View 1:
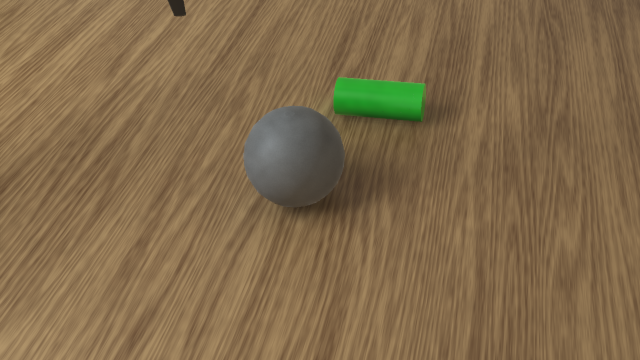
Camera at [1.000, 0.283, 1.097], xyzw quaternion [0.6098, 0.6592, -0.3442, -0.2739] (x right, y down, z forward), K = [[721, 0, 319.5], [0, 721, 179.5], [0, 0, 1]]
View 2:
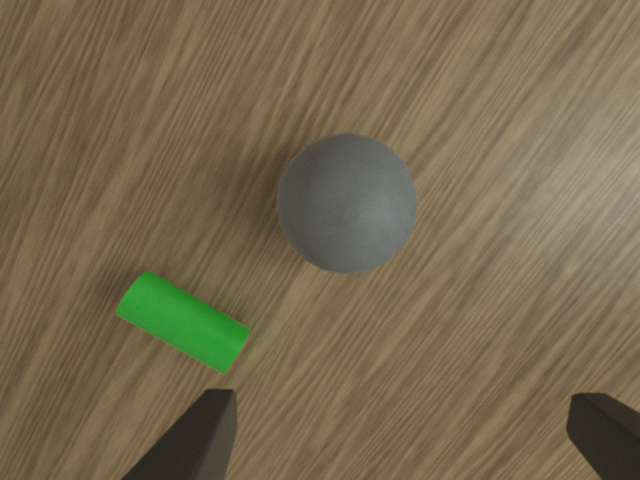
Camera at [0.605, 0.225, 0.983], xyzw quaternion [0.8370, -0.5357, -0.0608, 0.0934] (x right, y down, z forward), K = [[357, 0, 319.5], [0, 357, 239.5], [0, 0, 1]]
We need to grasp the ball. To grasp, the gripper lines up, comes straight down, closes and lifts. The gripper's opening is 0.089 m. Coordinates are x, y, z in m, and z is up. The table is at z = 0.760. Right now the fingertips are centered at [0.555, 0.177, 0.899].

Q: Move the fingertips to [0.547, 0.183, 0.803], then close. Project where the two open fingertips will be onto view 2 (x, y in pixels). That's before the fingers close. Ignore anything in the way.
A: [263, 293] and [429, 295]

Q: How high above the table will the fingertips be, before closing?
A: 0.043 m

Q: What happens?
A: The fingers miss it, and close on air.
